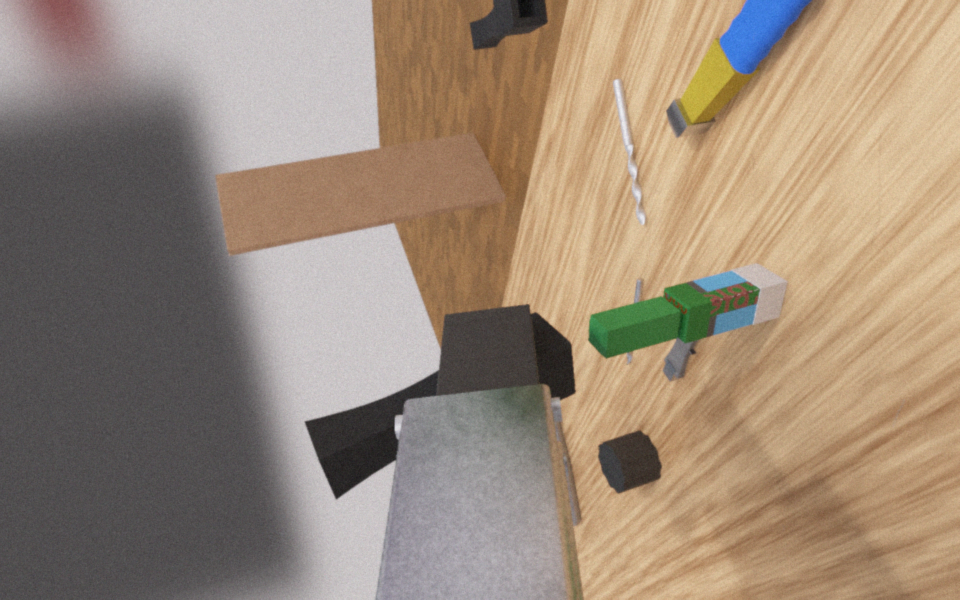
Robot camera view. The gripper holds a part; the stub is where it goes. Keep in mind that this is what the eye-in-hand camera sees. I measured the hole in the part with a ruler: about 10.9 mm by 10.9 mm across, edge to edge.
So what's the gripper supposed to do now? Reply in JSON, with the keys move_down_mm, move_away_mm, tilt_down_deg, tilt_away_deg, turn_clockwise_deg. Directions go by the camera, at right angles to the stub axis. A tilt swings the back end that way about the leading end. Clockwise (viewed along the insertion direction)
{"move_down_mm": -1.0, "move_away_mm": 6.0, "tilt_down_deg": -9, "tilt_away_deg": 1, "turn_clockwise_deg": 0}
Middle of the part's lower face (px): (555, 351)
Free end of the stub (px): (594, 337)
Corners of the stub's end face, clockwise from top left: (588, 321), (600, 334), (599, 353), (588, 341)
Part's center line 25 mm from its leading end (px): (478, 387)
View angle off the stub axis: 65°
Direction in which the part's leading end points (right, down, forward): [0.88, -0.36, 0.30]
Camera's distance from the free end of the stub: 18.8 cm
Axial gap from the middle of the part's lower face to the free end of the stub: 15.6 mm
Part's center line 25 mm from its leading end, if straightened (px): (473, 374)
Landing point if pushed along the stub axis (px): (603, 338)
